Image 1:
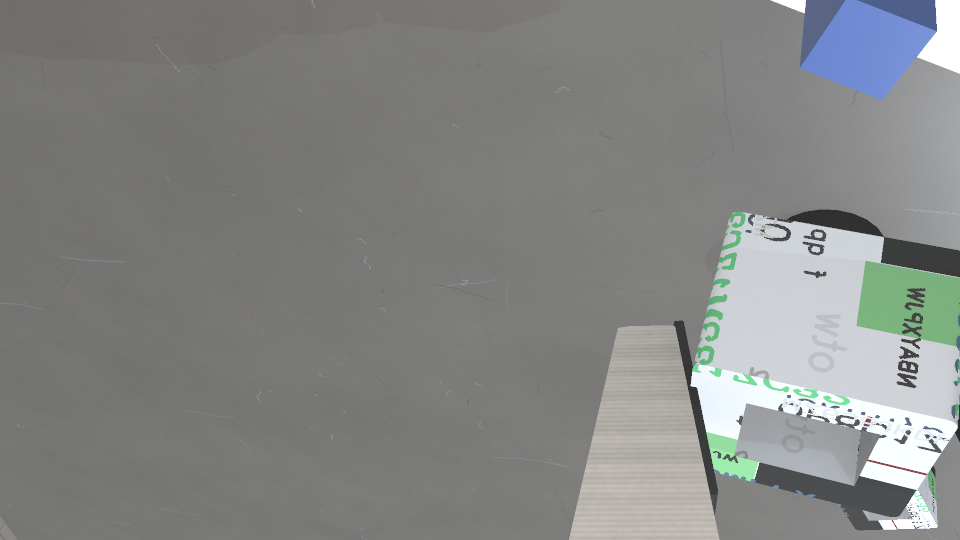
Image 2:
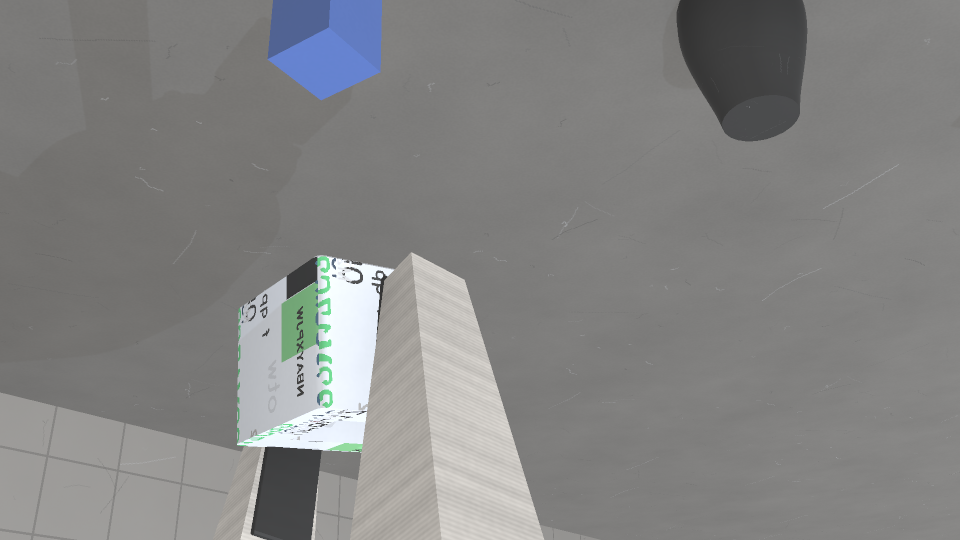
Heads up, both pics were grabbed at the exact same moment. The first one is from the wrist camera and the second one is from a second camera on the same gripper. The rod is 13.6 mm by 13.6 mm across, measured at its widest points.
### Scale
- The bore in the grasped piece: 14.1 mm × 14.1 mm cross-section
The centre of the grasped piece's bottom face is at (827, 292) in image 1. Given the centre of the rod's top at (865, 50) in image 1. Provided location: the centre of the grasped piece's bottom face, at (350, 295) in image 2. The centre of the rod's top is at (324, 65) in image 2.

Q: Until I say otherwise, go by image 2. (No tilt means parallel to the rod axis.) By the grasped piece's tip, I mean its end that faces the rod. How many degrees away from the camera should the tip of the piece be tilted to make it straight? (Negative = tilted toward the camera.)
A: 7°

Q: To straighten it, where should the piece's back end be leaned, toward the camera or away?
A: It should be leaned toward the camera.
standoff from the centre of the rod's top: 41 mm
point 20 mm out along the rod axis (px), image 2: (319, 162)
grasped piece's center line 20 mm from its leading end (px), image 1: (804, 431)
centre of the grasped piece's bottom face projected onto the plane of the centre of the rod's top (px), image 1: (837, 93)
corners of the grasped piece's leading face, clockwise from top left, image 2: (235, 308), (317, 253), (468, 282), (377, 329)
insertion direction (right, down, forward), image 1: [0.27, -0.74, 0.62]
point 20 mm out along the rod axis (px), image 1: (863, 139)

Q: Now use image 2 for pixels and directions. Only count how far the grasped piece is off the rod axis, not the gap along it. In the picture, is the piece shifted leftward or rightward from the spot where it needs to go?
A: It's shifted rightward.

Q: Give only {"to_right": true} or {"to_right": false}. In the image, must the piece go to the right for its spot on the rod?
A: {"to_right": false}
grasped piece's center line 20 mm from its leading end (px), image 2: (354, 421)
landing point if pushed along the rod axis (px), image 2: (357, 90)
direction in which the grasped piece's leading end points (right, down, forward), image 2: [-0.08, -0.93, 0.35]

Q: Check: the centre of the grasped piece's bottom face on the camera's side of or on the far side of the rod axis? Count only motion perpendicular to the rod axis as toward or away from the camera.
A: far side

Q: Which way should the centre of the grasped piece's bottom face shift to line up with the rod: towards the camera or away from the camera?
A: towards

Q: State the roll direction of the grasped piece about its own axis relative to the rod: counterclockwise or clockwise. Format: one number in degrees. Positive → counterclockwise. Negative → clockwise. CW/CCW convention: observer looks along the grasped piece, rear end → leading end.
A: 19

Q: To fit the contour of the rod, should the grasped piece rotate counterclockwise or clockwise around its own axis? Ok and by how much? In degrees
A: clockwise, 19°

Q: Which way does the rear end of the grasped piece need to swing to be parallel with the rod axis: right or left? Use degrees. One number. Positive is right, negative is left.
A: -4
